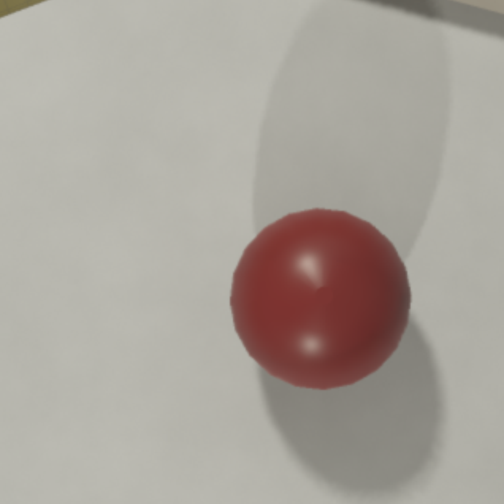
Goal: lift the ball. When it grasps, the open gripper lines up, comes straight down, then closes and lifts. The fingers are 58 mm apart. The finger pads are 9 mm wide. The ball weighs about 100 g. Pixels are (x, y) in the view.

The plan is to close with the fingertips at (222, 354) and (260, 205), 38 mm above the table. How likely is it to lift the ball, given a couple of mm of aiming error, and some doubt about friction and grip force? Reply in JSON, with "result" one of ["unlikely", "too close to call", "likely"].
{"result": "unlikely"}
